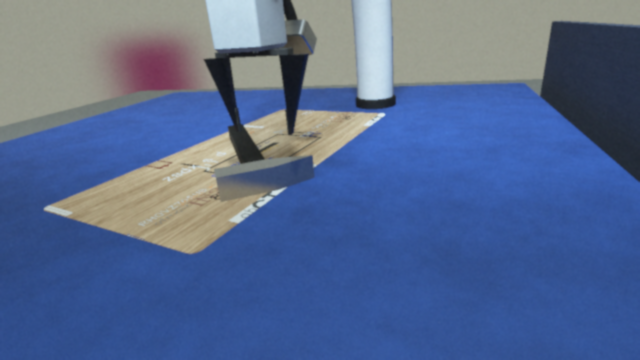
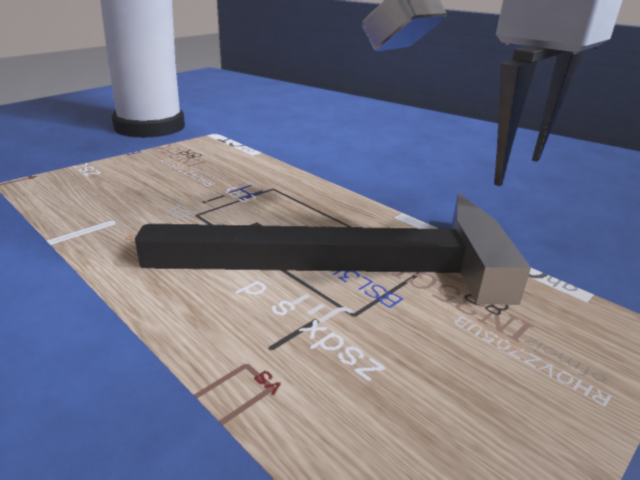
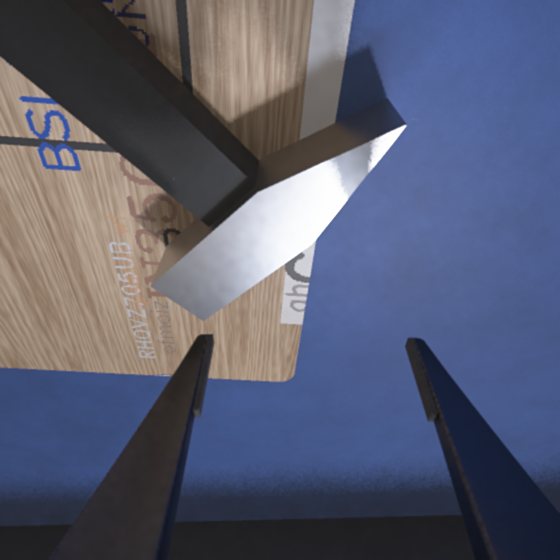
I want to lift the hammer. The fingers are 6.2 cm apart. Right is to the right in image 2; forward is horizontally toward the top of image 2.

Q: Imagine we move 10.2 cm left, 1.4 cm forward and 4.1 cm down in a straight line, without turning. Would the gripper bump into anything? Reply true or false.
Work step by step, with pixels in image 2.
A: Path of the gripper's tip: (517, 172) to (368, 209)
Height above the table: 7.3 cm to 3.2 cm
Nothing is in the way.
Answer: false
